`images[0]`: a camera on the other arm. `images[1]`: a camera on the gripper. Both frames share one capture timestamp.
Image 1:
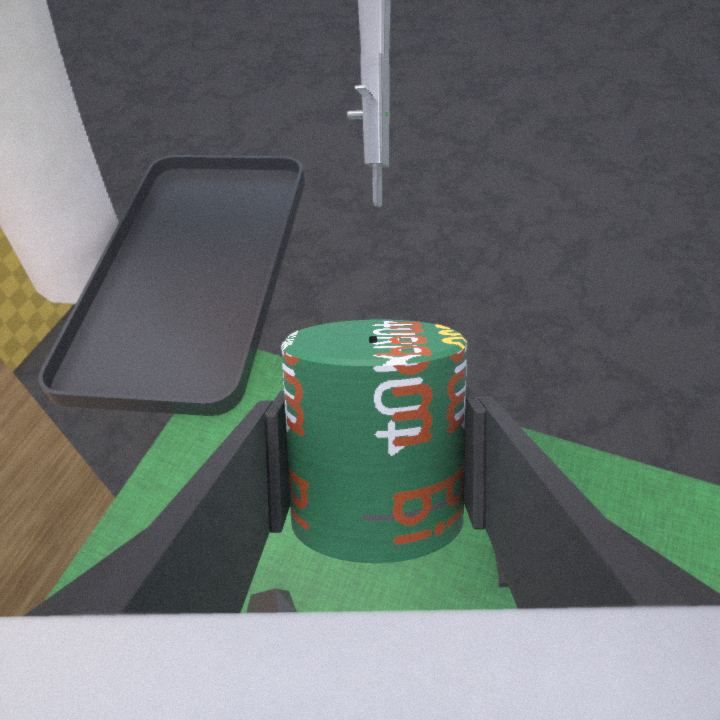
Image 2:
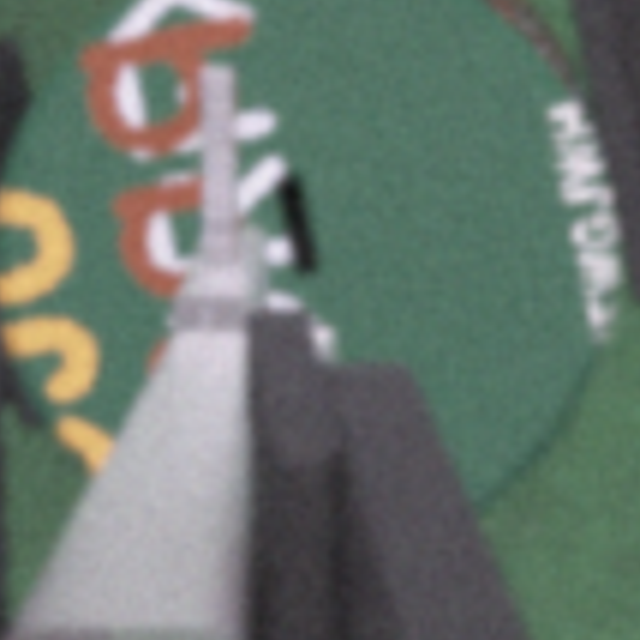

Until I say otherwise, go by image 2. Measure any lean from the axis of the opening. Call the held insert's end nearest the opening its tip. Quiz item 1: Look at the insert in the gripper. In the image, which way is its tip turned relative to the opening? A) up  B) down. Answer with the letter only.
A

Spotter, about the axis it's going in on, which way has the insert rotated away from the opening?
Clockwise

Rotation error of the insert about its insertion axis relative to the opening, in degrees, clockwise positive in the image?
+11

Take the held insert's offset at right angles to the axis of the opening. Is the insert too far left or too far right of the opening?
left
